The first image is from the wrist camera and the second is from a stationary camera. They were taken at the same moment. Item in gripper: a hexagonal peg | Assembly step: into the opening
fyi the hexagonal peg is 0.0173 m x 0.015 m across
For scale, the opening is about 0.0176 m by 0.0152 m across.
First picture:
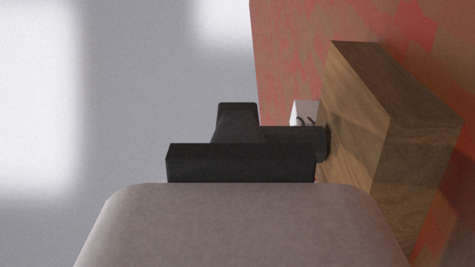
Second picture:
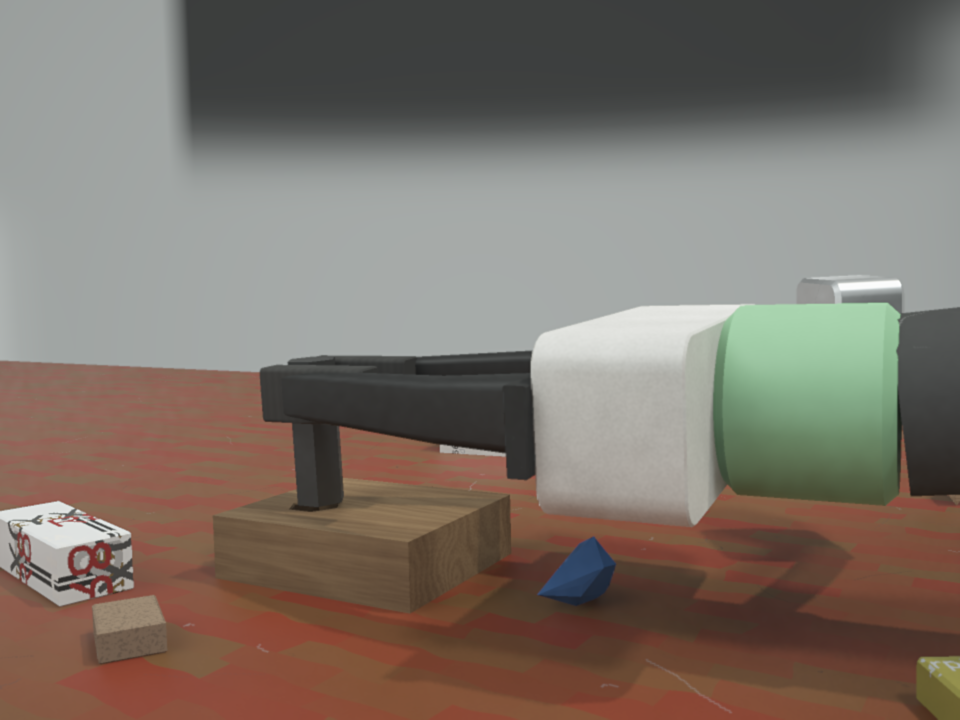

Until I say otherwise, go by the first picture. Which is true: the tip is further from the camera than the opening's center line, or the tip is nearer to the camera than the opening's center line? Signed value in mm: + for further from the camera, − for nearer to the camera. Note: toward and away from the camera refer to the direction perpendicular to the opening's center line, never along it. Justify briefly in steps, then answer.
The first picture: tip at (322, 144), opening at (325, 141)
The second picture: tip at (321, 500), opening at (315, 505)
Let g be the gap along the axis, d the offset away from the first picture's camera, and s the offset downward in the first picture
s ≈ 1.6 mm
In the first picture it looks 1.4 mm out along the axis: 0.97 g + 0.26 d = 1.4
In the second picture it looks 2.2 mm across the axis (right is positive): -0.99 d - 0.15 s = 2.2
Solving: g = 2.1 mm, d = -2.5 mm
So: -2.5

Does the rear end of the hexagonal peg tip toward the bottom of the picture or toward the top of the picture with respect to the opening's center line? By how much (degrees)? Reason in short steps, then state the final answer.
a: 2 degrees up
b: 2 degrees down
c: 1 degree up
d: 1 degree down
Tip at (322, 144)
10 mm back along its center line: (300, 144)
If it were straight, that would be at (301, 143)
The difference has a component of 0.8 px toward the bottom of the picture
At about 2.16 px/mm, that's 0.8 / 2.16 = 0.4 mm
Its rear end leans asin(0.4 / 10) = 2° that way, so its tip points toward the top of the picture
So: b

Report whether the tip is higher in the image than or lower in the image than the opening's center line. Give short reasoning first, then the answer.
Tip at (322, 144), opening at (325, 141)
Gap along the axis ≈ 2.1 mm
Pushed straight in, it lands at (327, 144)
Its miss has a component of 3.4 px toward the bottom of the picture
Scale that way ≈ 2.15 px/mm
Offset = 3.4 / 2.15 = 1.6 mm
So: Lower

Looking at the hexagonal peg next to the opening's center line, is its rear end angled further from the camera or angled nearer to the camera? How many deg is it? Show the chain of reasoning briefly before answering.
If it were straight, the hexagonal peg would be seen about 75° from end-on
It's seen about 77° from end-on
Its rear end leans 77 - 75 = 2° further from the camera, so its tip points nearer to the camera
So: Further, 2 degrees

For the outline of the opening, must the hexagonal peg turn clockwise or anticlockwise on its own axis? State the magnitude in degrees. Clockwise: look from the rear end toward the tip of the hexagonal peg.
Clockwise, 3 degrees
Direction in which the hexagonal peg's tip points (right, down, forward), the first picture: [1.00, 0.00, 0.00]
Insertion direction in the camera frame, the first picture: [1.00, 0.04, 0.03]
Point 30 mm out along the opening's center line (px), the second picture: (311, 419)
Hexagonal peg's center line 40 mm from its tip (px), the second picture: (313, 385)
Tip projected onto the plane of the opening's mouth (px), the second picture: (321, 506)
